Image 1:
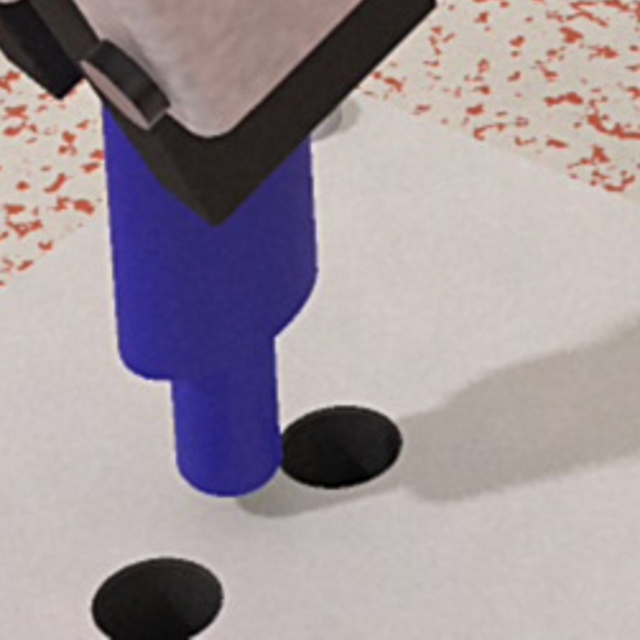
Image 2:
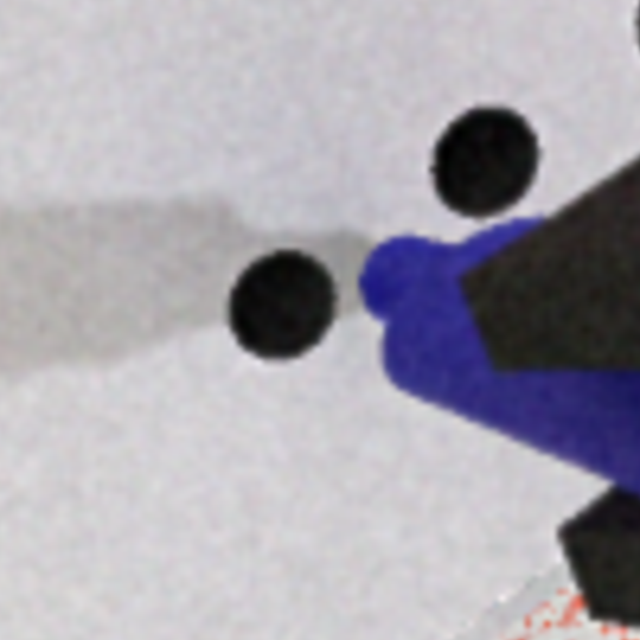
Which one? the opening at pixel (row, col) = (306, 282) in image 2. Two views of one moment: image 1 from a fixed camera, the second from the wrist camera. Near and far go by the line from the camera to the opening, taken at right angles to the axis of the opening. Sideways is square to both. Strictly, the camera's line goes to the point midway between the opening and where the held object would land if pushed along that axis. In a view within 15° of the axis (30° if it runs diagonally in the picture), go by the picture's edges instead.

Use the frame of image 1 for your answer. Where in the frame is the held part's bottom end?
(228, 461)
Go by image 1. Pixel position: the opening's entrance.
(338, 446)
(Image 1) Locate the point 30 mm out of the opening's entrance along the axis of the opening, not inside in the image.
(289, 58)
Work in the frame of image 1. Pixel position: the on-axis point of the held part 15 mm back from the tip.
(217, 283)
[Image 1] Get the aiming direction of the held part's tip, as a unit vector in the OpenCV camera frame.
[0.02, 0.77, 0.64]
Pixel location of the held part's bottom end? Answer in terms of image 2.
(403, 280)
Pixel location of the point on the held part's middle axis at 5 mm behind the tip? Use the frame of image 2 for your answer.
(432, 290)
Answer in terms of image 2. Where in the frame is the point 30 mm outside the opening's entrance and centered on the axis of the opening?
(478, 432)
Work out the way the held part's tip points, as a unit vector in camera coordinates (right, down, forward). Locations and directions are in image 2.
[-0.10, -0.17, 0.98]
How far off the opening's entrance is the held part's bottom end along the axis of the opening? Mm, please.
3.0 mm
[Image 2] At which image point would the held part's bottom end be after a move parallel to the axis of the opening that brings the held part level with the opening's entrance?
(385, 271)
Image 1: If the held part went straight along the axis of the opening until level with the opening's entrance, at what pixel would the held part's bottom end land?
(234, 498)
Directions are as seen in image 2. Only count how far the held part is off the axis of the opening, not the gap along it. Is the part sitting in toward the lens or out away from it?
out
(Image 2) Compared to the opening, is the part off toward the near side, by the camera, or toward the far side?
Toward the far side, 5.3 mm.
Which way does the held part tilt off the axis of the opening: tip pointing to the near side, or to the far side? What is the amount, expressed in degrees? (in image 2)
Far side, 5.0 deg
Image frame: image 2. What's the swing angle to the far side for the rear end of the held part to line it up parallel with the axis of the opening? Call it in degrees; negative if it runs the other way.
5.0
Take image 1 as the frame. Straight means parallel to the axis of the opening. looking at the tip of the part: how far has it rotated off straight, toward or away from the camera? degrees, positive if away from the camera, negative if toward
+5.2°
